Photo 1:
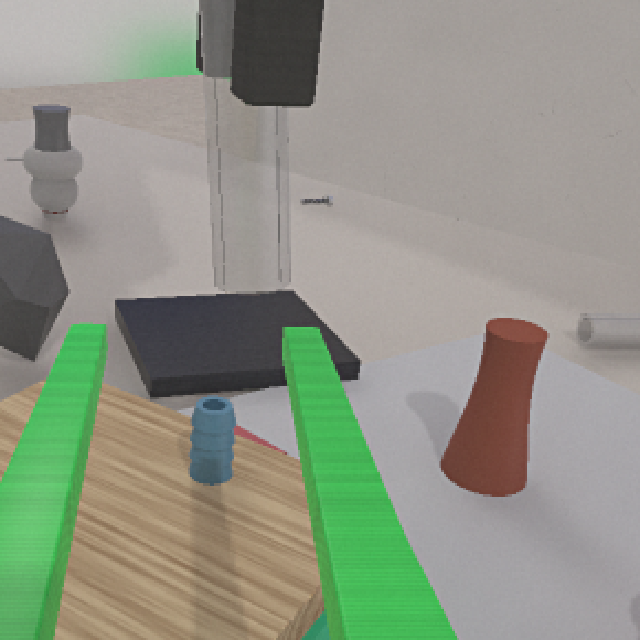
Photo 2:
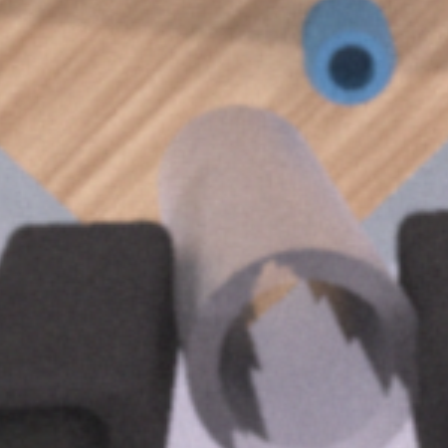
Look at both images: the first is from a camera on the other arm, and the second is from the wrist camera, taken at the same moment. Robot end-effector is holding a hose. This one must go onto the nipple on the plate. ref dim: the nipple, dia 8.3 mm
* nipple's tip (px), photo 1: [214, 405]
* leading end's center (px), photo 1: [252, 283]
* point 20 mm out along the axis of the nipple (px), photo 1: [220, 299]
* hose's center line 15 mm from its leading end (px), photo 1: [249, 184]
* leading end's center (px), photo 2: [238, 184]
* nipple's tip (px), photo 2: [351, 68]
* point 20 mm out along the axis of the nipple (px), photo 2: [362, 125]
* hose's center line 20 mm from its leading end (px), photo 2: [262, 246]
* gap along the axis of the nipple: 26.4 mm
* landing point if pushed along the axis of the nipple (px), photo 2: [244, 99]
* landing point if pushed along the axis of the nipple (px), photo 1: [241, 431]
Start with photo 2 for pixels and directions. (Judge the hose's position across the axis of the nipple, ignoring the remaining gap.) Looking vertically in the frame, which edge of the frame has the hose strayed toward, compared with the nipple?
The bottom edge
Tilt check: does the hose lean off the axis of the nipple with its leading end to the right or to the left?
left
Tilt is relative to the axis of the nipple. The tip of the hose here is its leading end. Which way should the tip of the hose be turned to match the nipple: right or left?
Right
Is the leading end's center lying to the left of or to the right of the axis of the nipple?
left
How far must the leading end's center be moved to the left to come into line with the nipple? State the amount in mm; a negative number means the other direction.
-9.3
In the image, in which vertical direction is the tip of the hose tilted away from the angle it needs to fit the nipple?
Down
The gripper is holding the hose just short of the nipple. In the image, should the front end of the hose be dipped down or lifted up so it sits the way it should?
up
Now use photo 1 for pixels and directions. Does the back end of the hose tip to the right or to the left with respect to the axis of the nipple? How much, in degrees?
6 degrees left
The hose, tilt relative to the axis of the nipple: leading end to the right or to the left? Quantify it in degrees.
6 degrees right
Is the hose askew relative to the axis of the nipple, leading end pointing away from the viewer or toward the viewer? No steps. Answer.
toward
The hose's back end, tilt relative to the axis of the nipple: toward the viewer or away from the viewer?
away
